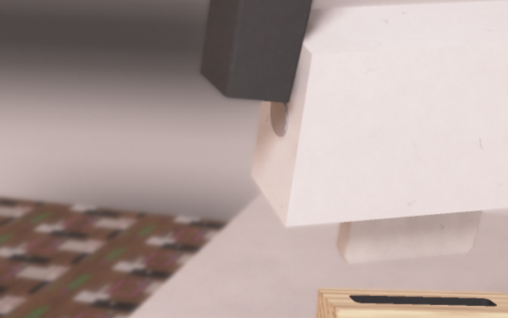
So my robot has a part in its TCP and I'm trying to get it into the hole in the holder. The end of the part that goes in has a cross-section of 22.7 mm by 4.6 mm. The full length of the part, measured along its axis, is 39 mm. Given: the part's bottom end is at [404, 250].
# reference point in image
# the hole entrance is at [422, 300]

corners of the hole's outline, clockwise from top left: [347, 294], [487, 298], [499, 306], [355, 303]
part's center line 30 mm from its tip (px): [439, 82]
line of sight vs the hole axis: 76°
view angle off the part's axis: 58°
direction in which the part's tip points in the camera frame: [-0.07, 0.86, 0.50]
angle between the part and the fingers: 11°
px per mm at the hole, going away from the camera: 1.6
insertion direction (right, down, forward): [-0.05, 0.98, 0.17]
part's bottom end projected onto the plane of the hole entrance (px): [400, 292]
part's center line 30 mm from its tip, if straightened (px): [421, 62]
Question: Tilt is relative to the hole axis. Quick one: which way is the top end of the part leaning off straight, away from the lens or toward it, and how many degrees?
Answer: Toward the lens, 19°
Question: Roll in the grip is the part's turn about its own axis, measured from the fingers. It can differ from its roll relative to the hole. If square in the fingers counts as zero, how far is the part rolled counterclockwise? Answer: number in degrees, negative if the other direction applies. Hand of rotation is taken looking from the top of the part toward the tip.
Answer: 0
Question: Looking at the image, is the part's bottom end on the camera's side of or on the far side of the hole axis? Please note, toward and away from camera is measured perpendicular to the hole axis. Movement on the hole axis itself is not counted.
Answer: far side
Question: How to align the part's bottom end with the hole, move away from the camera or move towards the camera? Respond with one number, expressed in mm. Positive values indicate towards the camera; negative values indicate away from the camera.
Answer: 3.9
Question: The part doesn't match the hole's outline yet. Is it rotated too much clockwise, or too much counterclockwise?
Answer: It's rotated too much counterclockwise.
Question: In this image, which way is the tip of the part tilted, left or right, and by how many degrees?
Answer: Left, 6 degrees
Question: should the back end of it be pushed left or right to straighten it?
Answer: left
